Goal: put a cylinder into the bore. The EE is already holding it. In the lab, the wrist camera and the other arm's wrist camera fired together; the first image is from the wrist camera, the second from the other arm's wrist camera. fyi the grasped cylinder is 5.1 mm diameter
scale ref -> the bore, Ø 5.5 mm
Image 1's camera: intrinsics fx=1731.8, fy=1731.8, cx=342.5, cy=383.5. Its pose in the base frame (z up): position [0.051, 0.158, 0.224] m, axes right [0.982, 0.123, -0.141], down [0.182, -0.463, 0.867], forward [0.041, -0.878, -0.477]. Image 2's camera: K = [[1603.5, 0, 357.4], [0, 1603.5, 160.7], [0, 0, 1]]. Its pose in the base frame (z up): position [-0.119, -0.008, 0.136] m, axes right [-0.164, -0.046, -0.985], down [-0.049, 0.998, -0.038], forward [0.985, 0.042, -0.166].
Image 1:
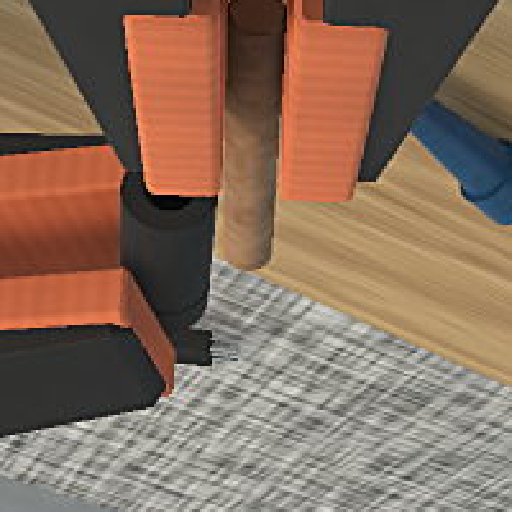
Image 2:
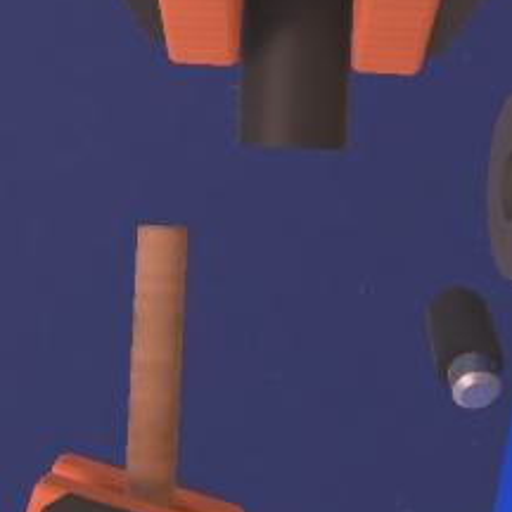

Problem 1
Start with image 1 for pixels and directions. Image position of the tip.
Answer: (247,251)
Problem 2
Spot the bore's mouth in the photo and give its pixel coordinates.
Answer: (169,190)
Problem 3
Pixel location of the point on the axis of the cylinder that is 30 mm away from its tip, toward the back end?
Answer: (254,69)
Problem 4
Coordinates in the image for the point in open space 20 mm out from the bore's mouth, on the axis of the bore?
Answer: (174,78)
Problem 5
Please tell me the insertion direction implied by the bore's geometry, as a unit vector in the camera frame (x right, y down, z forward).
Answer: [-0.11, 0.46, 0.88]
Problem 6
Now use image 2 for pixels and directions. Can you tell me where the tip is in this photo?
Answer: (162,226)
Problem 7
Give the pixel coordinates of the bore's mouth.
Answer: (291,146)
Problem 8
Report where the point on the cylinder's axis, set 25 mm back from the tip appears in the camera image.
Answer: (151,470)
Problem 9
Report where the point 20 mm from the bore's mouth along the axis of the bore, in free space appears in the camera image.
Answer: (282,350)
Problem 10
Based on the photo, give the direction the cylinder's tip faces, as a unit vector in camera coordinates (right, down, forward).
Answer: [0.05, -1.00, 0.01]
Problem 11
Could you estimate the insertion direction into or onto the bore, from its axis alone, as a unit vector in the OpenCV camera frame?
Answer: [0.05, -1.00, -0.03]
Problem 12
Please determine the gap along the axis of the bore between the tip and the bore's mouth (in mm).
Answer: 9.0 mm
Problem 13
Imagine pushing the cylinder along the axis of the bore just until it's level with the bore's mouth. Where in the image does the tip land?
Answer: (166,138)
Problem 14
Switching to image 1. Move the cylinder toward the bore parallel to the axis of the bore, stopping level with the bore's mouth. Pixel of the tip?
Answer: (242,296)
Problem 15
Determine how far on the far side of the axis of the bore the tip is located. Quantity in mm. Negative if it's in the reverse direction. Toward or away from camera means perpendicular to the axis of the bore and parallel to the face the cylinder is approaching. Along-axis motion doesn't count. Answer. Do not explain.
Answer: -12.7
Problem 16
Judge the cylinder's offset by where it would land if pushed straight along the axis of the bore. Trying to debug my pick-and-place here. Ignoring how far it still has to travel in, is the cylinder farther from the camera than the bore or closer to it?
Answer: Closer
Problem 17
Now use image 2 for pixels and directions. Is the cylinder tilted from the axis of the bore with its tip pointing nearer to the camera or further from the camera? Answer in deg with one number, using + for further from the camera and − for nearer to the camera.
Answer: 3
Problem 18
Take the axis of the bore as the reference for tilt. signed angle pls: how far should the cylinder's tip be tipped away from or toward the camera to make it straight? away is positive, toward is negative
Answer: -3°
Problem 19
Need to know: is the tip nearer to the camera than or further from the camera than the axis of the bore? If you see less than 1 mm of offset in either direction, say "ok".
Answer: further
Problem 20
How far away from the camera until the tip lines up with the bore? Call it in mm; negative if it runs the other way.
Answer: -9.1
